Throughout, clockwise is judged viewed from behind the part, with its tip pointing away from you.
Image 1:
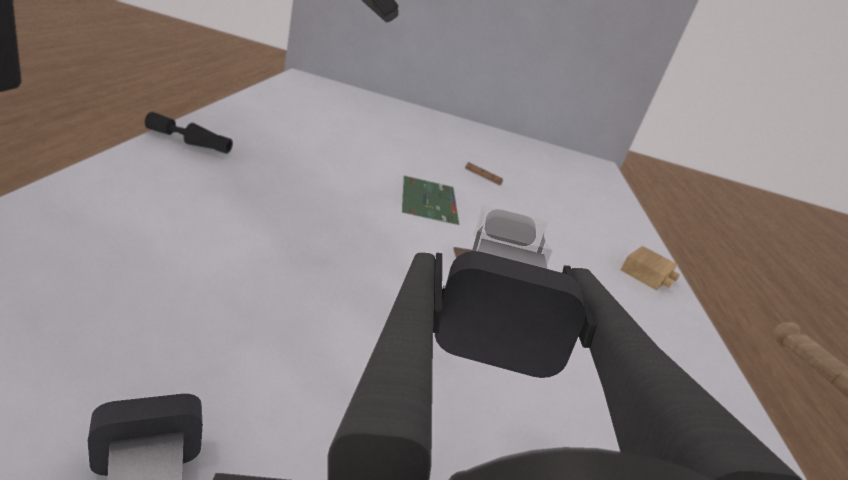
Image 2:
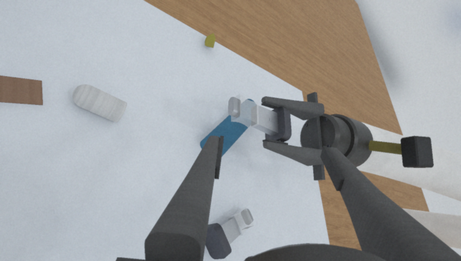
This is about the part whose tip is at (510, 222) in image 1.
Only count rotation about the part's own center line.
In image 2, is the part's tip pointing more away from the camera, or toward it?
toward
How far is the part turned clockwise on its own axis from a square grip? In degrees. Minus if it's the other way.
6.3
